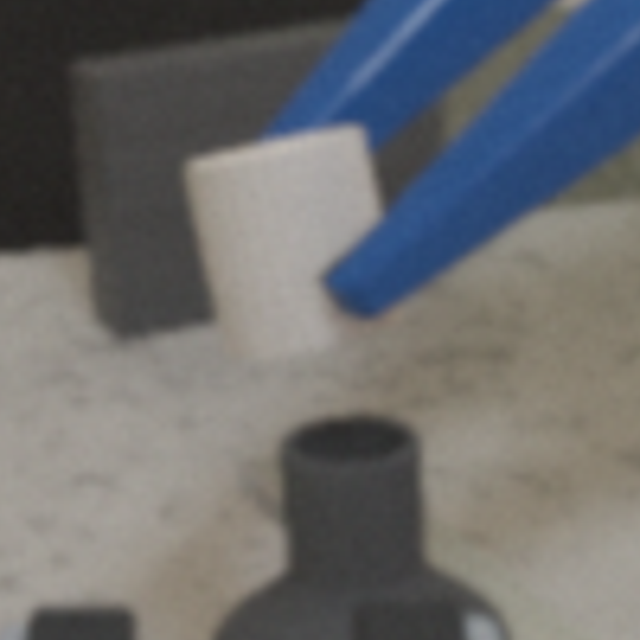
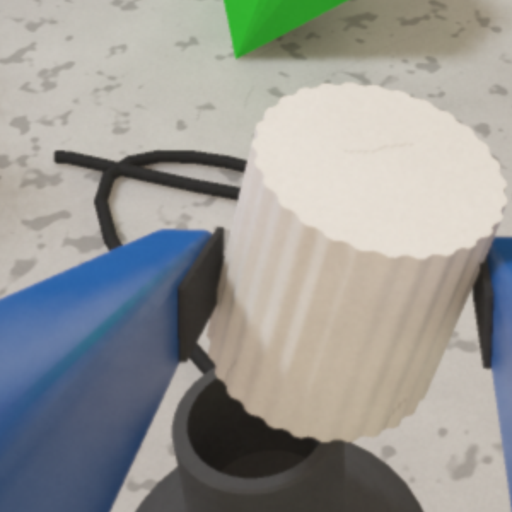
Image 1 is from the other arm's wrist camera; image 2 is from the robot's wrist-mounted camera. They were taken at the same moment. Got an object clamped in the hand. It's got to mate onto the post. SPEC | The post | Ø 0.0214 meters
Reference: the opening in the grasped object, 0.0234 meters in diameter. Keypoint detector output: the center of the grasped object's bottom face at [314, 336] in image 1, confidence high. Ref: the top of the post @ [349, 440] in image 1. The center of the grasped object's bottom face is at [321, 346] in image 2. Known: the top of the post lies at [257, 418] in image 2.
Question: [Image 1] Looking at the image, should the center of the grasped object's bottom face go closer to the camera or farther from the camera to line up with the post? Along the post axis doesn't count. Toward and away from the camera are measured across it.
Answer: Closer
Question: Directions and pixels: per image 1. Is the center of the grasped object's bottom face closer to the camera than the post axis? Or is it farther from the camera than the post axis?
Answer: Farther
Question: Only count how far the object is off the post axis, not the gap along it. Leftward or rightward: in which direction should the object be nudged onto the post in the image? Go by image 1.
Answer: Rightward
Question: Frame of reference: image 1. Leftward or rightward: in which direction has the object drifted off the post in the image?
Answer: Leftward
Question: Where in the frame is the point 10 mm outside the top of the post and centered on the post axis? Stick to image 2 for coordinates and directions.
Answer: [251, 367]
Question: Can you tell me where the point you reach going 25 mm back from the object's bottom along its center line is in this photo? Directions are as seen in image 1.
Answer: [278, 173]
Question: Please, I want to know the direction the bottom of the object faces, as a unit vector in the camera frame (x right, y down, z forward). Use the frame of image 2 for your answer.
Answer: [-0.27, 0.75, 0.60]
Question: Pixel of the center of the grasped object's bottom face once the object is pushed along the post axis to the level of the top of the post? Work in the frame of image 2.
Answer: [326, 421]
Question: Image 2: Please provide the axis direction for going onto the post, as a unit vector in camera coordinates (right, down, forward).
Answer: [-0.02, 0.76, 0.65]
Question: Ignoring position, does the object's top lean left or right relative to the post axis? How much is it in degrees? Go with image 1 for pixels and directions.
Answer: Left, 9°
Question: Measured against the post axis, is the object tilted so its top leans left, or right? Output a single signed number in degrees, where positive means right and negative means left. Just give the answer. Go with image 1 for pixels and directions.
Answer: -9
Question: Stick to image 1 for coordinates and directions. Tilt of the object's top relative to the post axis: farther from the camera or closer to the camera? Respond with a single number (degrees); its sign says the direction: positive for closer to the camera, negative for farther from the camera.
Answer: -12
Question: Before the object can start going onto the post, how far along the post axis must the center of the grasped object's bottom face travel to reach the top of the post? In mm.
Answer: 14 mm
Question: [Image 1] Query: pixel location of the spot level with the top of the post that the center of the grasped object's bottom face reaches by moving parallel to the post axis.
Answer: [319, 423]
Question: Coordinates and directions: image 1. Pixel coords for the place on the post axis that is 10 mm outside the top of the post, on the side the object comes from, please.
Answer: [346, 377]
